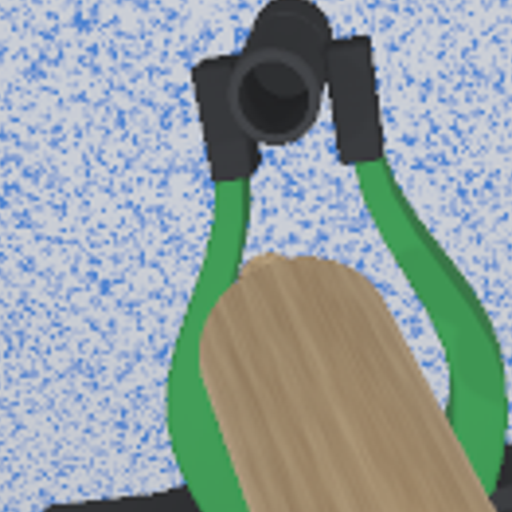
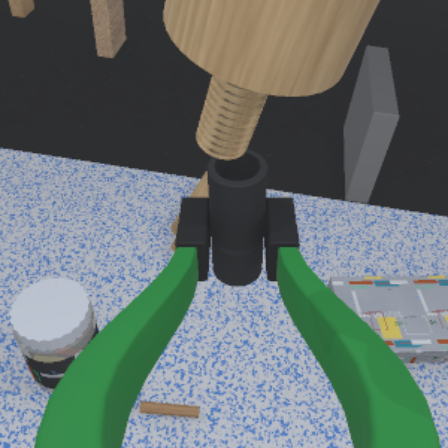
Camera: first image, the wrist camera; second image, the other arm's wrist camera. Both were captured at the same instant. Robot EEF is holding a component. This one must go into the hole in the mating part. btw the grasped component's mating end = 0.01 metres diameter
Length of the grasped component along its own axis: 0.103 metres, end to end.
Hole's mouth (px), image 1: (273, 98)
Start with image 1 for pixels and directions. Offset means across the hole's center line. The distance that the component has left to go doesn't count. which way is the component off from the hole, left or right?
right
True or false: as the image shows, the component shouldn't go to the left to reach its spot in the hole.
False
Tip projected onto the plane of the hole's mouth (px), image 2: (223, 227)
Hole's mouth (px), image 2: (237, 165)
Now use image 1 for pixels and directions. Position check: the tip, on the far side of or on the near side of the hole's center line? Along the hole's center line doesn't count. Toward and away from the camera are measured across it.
Far side
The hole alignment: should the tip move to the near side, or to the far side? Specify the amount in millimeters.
Near side, 20.1 mm
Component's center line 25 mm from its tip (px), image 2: (262, 20)
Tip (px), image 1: (267, 281)
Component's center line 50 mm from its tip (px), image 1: (343, 454)
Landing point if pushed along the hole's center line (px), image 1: (280, 227)
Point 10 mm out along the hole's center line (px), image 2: (237, 132)
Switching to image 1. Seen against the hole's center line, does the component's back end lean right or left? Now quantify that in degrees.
Right, 16°
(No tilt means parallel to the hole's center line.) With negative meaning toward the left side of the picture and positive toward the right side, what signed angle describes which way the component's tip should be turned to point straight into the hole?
+16°
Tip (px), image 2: (221, 141)
